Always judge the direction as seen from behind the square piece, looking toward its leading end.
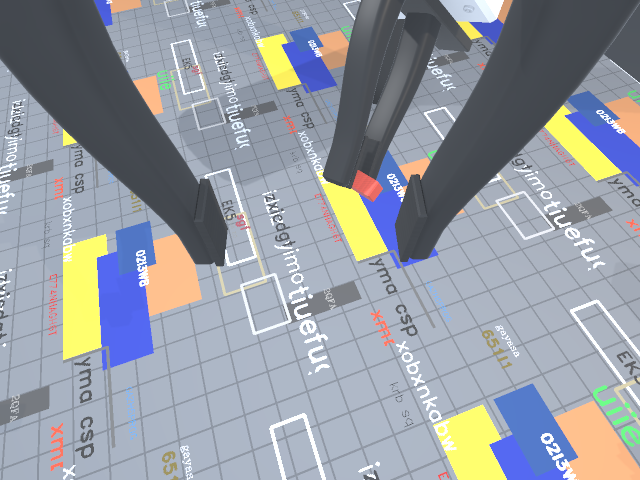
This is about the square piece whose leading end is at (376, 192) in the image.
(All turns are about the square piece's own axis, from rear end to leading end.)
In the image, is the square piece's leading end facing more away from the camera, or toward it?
toward
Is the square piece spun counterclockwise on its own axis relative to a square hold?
yes
